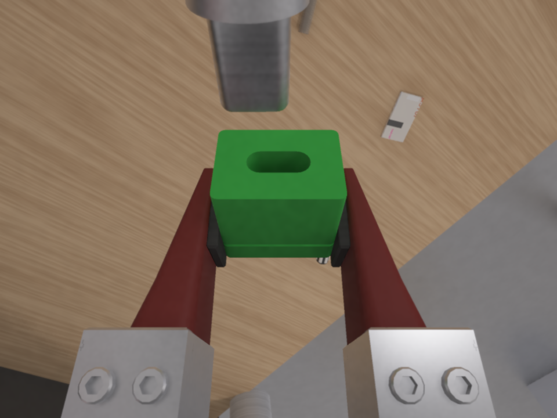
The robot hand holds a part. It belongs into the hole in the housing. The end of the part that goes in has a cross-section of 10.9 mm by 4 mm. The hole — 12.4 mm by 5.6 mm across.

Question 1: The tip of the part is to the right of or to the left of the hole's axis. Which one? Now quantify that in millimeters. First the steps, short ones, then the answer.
Leading end at [254, 104], hole at [278, 161]
Gap along the axis ≈ 13.6 mm
Pushed straight in, it lands at [258, 162]
Its miss has a component of 19.6 px left
Scale that way ≈ 5.18 px/mm
Offset = 19.6 / 5.18 = 3.8 mm
Answer: Left, 3.8 mm

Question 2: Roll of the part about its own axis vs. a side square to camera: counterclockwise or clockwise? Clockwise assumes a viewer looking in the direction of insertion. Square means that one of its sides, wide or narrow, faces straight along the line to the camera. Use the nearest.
Clockwise

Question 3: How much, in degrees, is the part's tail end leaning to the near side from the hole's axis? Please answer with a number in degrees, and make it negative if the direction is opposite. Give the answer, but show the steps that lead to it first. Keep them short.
If it were straight, the part would be seen about 52° from end-on
It's seen about 52° from end-on
Its tail end leans 52 - 52 = 0°
Answer: 0

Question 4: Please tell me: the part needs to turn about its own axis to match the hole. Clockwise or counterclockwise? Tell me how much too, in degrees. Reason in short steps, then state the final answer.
Across its leading end, its midline runs from [223, 104] to [286, 103]
Matched to the hole, that would run from [223, 104] to [286, 104]
So it's rolled about 1° counterclockwise
Answer: Clockwise, 1°
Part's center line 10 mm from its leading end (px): [250, 43]
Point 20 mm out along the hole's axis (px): [278, 67]
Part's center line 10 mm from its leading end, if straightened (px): [250, 43]
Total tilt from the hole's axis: 0°
